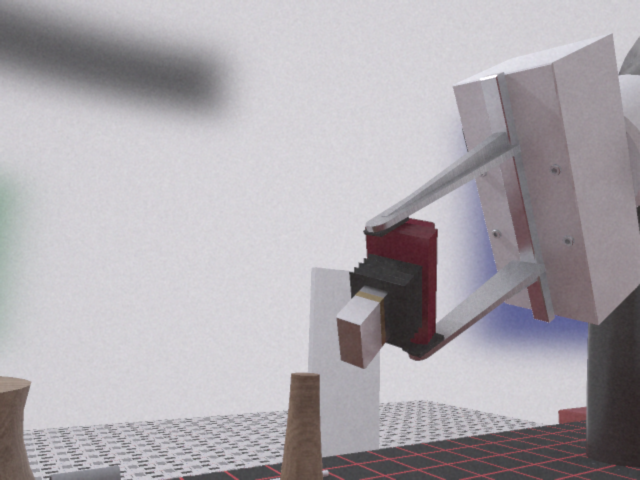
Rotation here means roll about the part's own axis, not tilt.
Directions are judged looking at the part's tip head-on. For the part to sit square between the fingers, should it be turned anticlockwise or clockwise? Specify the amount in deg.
Anticlockwise, 16 degrees
